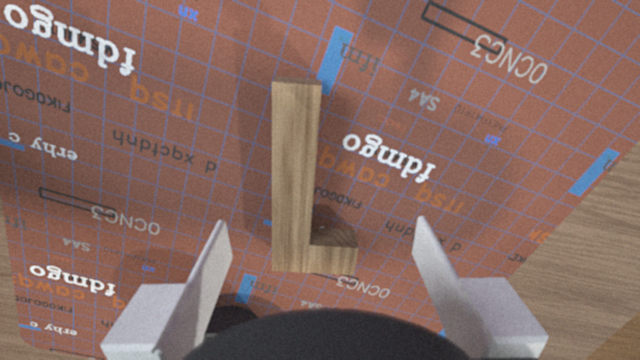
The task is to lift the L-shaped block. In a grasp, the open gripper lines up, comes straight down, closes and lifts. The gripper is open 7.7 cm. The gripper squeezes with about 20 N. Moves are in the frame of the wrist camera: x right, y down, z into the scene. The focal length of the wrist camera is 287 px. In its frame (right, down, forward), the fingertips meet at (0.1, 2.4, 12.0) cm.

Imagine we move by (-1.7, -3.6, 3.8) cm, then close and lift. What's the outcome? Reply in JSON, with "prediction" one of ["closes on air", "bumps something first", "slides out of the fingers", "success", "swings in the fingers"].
{"prediction": "success"}
